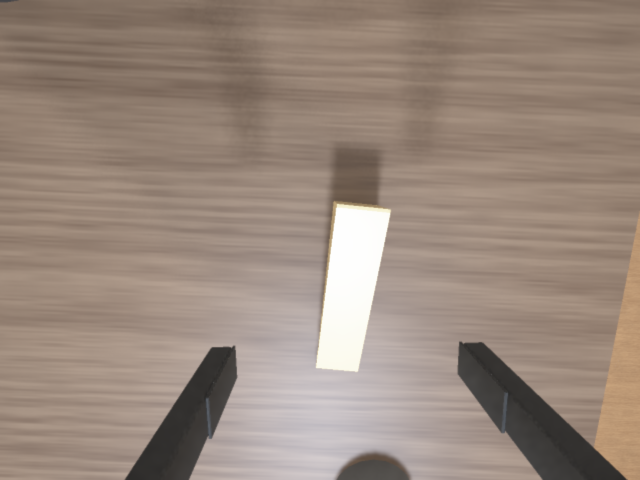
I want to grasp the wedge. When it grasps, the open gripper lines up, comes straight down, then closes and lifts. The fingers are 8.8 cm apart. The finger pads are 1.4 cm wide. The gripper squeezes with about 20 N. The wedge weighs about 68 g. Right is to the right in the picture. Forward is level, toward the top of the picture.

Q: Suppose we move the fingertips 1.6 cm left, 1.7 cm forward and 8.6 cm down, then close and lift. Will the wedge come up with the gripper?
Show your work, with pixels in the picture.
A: Open fingertips: [242, 266] and [380, 264]
Their height above the table: 1.6 cm
Way in: clear.
The fingers overlap it by 1.4 cm from their tips.
Width at the pads: 2.9 cm
Once gripped, the pads press on it head-on.
Weight: about 68 g
Center of mass: [350, 269], 0.4 cm horizontally from the middle of where it's gripped
The pads can hold that.
Answer: Yes

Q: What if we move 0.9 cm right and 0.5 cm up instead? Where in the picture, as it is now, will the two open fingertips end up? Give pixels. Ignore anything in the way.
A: [256, 368] and [486, 364]

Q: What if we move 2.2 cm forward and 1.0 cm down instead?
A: [240, 300] and [451, 297]

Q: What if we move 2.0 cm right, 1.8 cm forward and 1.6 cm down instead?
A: [288, 304] and [490, 300]

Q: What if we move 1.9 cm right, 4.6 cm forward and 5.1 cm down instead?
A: [293, 229] and [460, 227]
